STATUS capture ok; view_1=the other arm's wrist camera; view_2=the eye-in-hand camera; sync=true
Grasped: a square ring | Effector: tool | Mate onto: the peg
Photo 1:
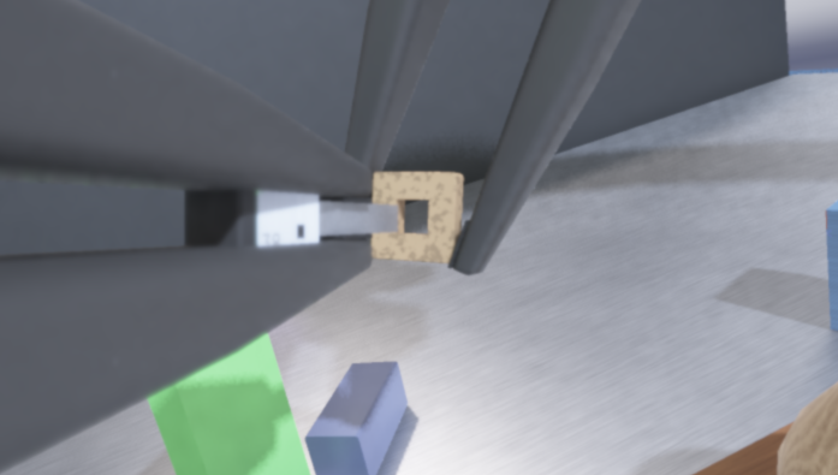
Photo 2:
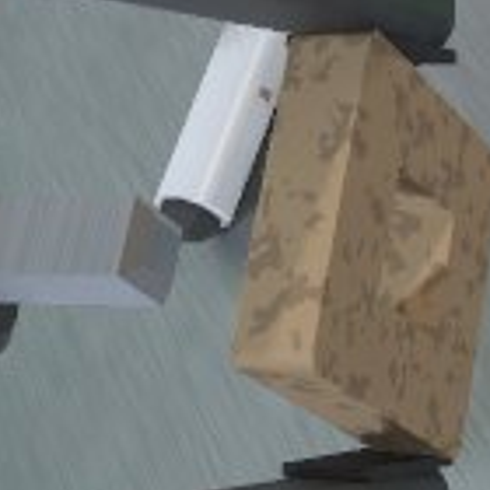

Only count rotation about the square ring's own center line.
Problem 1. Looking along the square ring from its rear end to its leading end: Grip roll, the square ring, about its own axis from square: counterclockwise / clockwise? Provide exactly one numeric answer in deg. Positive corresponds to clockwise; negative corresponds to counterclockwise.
20

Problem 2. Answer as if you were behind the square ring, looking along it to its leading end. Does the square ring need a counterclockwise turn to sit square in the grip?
Yes
